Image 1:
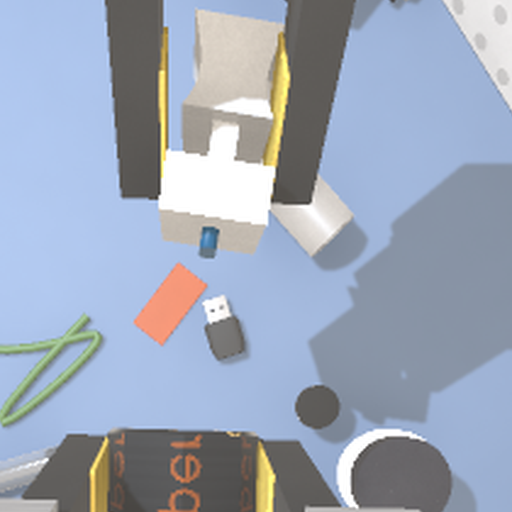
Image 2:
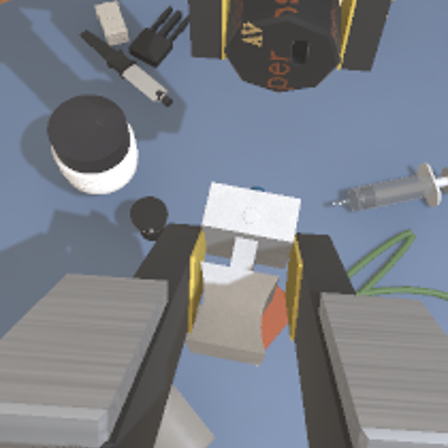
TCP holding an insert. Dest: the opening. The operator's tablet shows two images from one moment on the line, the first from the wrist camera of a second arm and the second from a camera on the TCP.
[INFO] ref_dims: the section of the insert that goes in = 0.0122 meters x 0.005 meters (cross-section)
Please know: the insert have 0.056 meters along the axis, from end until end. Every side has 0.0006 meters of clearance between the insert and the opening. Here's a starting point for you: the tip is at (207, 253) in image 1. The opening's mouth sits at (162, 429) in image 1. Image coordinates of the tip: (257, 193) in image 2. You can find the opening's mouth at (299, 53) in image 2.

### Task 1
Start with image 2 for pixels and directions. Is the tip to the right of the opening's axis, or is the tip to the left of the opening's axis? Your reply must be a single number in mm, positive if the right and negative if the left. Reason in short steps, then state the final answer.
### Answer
Tip at (257, 193), opening at (299, 53)
Gap along the axis ≈ 51.3 mm
Pushed straight in, it lands at (266, 68)
Its miss has a component of 32.2 px to the left
Scale that way ≈ 2.73 px/mm
Offset = 32.2 / 2.73 = 11.8 mm
So: -11.8

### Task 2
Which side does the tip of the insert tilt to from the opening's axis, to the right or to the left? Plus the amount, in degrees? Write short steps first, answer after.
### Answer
Tip at (257, 193)
50 mm back along its center line: (228, 335)
If it were straight, that would be at (247, 337)
The difference has a component of 18.6 px to the left
At about 3.14 px/mm, that's 18.6 / 3.14 = 5.9 mm
Its tail end leans asin(5.9 / 50) = 7° that way, so its tip points to the right
So: Right, 7°

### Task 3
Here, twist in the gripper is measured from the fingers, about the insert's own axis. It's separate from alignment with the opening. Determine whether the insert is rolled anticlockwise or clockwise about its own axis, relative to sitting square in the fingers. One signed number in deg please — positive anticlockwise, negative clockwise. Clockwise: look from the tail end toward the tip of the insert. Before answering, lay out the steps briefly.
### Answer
Across its tip, its midline runs from (250, 192) to (264, 195)
Square in the fingers, that would run from (250, 192) to (264, 195)
So it's rolled about 0°
So: 0

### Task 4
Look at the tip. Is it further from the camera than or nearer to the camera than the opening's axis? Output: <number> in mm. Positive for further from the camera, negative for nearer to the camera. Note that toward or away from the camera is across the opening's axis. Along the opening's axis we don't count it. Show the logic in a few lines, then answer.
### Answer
Image 2: tip at (257, 193), opening at (299, 53)
Image 1: tip at (207, 253), opening at (162, 429)
Let g be the gap along the axis, d the offset away from image 2's camera, and s the offset to the right in image 2
s ≈ -11.8 mm
In image 2 it looks 45.7 mm out along the axis: 0.78 g + 0.62 d + 0.02 s = 45.7
In image 1 it looks 51.3 mm out along the axis: 1.0 g = 51.3
Solving: g = 51.3 mm, d = 9.6 mm
So: 9.6
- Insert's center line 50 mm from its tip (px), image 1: (233, 74)
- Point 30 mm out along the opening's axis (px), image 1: (165, 320)
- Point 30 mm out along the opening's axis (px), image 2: (296, 127)
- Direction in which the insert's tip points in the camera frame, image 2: [0.19, -0.93, 0.31]
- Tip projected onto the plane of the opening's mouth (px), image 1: (202, 430)

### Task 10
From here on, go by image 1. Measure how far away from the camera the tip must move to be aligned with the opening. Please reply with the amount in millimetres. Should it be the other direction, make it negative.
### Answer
-9.8

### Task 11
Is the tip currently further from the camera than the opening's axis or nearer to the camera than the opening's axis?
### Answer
Further
